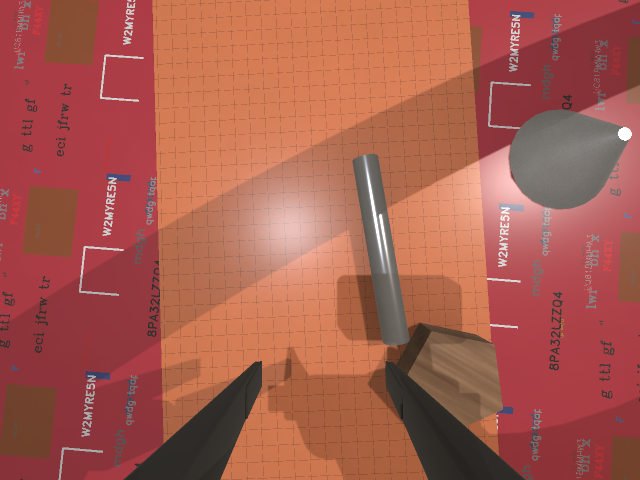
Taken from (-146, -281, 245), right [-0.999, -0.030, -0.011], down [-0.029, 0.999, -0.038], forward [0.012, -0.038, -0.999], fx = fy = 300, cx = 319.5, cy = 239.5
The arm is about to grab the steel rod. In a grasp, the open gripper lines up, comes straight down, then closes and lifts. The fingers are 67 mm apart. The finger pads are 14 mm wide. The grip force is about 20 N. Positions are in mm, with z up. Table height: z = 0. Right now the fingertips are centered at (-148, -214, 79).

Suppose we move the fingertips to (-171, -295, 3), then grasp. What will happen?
It's held firmly, and lifts cleanly.

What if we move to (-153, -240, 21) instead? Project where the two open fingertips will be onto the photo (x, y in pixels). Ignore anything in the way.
(285, 306) and (376, 306)

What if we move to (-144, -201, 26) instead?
(271, 362) and (364, 362)

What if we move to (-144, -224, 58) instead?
(263, 343) and (372, 343)

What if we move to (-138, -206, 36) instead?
(260, 360) and (357, 360)

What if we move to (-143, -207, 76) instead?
(253, 384) and (374, 385)

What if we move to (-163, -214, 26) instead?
(298, 344) and (391, 344)

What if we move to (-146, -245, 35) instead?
(274, 302) and (370, 302)

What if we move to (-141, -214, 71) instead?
(252, 367) and (370, 367)
